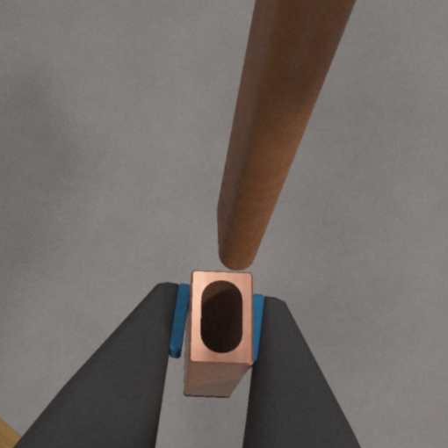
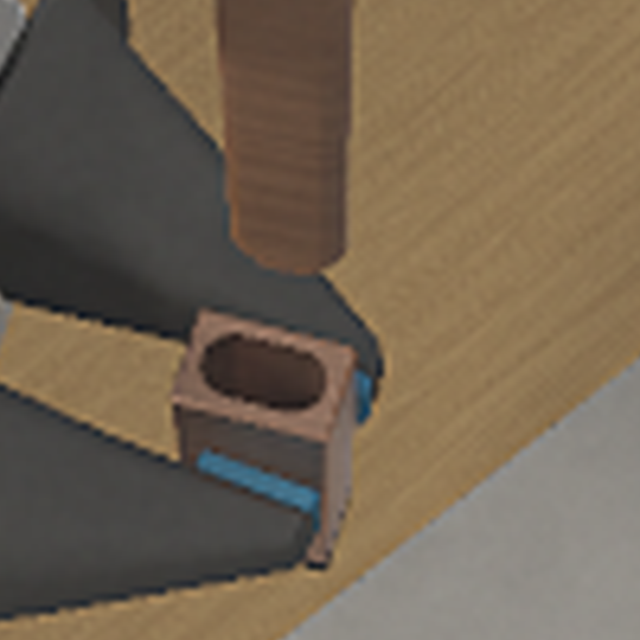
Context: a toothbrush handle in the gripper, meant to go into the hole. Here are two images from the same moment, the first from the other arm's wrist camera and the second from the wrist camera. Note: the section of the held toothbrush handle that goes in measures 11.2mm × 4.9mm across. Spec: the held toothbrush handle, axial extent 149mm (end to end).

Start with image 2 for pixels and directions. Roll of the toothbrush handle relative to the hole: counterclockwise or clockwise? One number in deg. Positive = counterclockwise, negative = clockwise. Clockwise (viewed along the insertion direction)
+3
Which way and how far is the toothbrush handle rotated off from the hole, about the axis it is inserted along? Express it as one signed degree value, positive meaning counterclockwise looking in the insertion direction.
+3°
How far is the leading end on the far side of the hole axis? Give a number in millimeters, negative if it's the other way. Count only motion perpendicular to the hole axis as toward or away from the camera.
-0.1
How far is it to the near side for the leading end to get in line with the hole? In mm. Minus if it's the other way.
-0.1
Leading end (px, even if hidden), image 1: [232, 244]
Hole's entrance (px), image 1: [221, 316]
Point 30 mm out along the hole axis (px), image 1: [242, 248]
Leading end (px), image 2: [290, 258]
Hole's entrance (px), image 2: [263, 373]
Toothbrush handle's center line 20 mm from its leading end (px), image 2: [287, 147]
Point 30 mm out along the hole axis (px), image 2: [257, 231]
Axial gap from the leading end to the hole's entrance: 24.8 mm
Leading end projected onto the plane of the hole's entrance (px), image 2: [292, 373]
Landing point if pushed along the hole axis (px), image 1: [217, 300]
